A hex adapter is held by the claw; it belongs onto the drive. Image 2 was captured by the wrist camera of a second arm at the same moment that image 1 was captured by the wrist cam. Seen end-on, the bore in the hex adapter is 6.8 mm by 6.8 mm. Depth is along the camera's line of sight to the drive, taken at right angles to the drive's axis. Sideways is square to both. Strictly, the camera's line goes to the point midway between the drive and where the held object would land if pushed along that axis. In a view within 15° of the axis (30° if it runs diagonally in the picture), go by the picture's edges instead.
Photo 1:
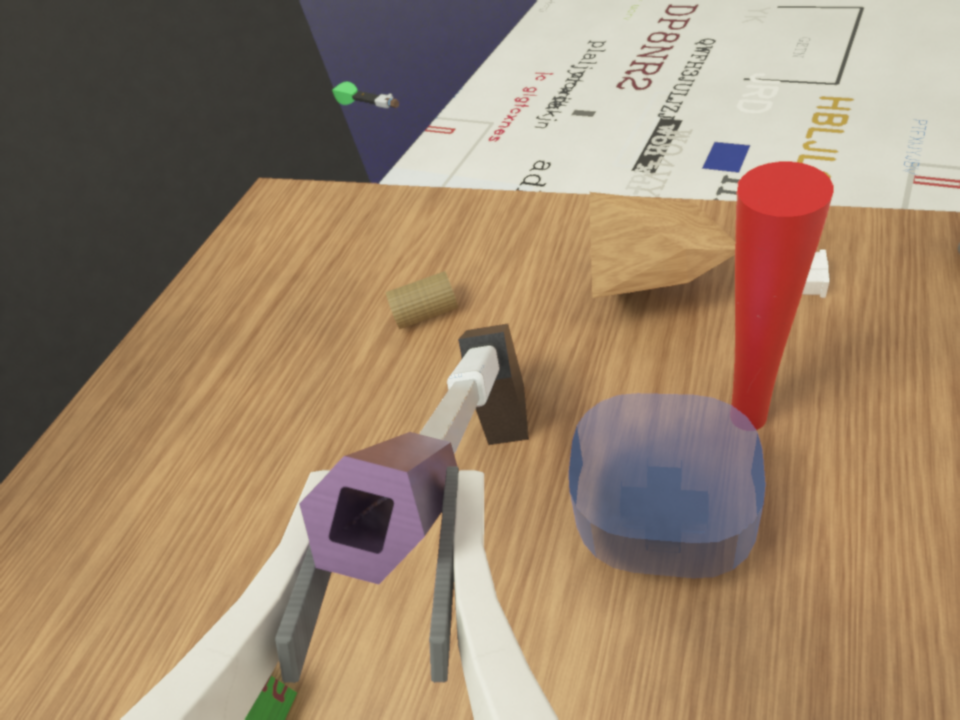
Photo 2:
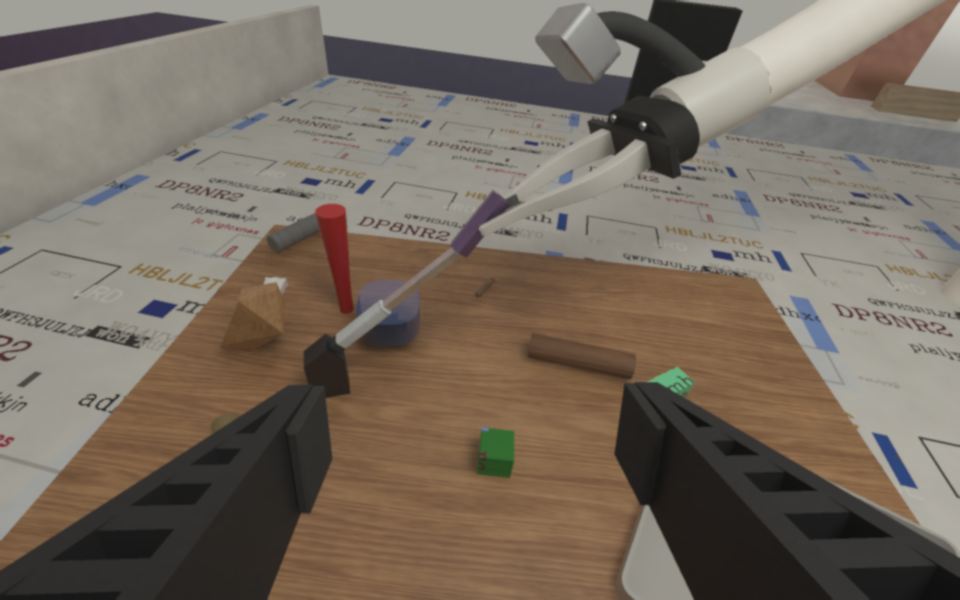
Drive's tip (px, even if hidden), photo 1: (424,467)
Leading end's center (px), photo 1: (421,472)
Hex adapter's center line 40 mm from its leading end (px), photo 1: (370,512)
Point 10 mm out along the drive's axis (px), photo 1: (413,487)
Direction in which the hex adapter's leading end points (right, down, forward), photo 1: [0.06, 0.05, 1.00]
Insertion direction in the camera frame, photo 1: [0.10, -0.17, 0.98]
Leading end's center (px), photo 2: (458,250)
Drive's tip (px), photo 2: (455,252)
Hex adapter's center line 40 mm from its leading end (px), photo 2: (496,202)
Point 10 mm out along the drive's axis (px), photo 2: (467,242)
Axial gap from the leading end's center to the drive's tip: 2.4 mm
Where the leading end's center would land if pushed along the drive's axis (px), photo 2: (455,252)
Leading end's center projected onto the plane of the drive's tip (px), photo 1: (424,468)
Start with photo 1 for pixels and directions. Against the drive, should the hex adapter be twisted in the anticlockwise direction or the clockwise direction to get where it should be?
anticlockwise
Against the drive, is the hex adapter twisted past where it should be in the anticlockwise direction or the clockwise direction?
clockwise
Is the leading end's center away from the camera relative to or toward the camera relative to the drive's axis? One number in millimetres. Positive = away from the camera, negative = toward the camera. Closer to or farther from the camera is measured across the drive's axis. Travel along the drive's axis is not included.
0.1
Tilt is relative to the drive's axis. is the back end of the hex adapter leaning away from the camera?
no
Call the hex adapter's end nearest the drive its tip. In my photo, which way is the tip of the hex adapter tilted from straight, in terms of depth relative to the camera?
Away from the camera
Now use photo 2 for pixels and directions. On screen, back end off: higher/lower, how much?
Higher, 12.4°
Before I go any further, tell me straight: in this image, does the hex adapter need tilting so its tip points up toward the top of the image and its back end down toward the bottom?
Yes
